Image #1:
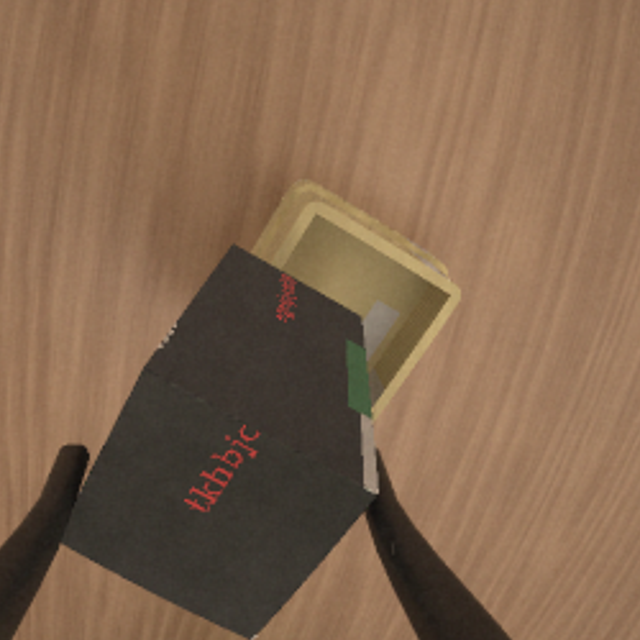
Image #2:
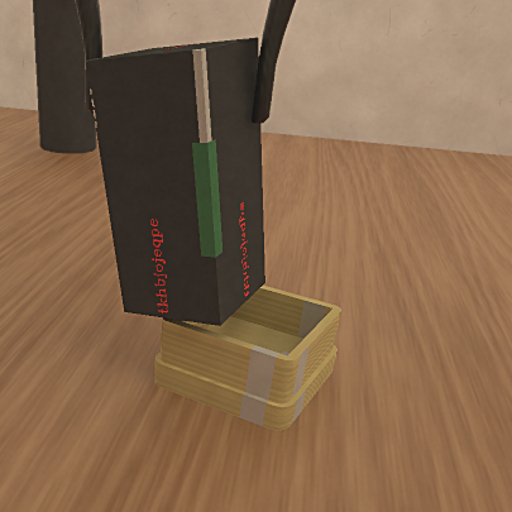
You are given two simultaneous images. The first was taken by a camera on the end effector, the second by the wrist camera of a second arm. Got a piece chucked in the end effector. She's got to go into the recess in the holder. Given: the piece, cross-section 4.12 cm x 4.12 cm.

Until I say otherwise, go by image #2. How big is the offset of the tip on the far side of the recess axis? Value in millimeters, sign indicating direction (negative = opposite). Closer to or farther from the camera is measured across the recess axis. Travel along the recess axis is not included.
-4.4
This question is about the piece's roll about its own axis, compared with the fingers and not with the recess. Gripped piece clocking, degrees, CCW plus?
-28°
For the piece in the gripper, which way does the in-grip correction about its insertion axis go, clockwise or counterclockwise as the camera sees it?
counterclockwise
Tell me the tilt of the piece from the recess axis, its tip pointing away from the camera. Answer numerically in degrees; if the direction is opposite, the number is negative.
-1
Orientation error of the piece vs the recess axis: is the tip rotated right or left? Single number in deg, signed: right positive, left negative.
9
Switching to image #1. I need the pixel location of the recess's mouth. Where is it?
(341, 324)
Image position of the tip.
(262, 339)
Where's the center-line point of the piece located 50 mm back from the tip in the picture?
(236, 421)
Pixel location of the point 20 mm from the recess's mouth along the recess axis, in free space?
(354, 351)
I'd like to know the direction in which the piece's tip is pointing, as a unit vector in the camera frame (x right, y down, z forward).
[0.16, -0.31, 0.94]
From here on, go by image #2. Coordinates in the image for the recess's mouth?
(254, 312)
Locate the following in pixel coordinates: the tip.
(196, 297)
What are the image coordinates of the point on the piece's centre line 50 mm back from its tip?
(184, 166)
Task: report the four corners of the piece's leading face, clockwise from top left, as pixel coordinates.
(124, 312), (176, 274), (265, 283), (220, 326)
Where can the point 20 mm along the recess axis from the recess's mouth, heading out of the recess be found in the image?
(261, 265)
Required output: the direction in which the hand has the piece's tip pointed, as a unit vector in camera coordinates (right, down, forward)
[0.11, 0.86, 0.50]
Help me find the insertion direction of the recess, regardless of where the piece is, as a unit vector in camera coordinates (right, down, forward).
[-0.05, 0.84, 0.53]
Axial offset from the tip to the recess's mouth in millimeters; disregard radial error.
6.1 mm
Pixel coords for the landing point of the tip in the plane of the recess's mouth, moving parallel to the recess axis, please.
(195, 311)
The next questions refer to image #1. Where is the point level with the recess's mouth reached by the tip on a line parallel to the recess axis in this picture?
(261, 331)
